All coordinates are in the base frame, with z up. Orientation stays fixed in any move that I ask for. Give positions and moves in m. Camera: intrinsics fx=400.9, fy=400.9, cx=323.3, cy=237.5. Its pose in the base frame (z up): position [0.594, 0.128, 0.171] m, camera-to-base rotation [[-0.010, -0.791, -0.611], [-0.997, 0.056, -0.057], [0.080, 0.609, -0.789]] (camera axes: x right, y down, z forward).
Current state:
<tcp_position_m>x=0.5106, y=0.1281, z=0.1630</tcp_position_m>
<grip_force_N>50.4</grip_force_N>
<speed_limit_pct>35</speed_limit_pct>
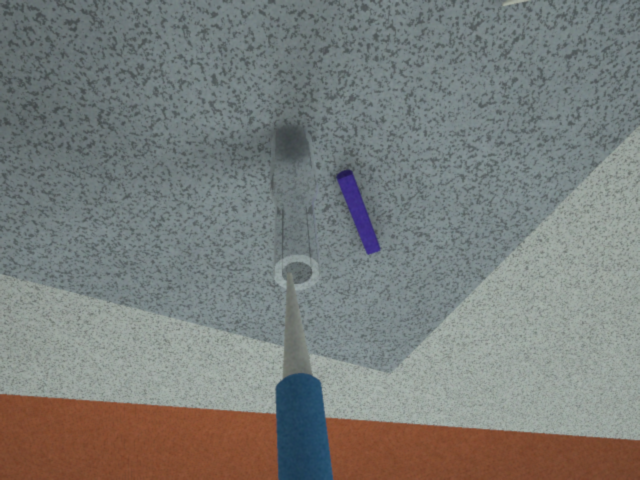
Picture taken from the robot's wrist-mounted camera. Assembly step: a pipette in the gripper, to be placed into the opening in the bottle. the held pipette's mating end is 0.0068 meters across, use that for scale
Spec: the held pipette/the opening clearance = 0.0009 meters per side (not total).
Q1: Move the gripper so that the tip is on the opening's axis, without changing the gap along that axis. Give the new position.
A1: x=0.5081, y=0.1261, z=0.1630
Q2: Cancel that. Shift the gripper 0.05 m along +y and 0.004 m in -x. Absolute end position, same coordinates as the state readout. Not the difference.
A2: x=0.5066, y=0.1781, z=0.1630
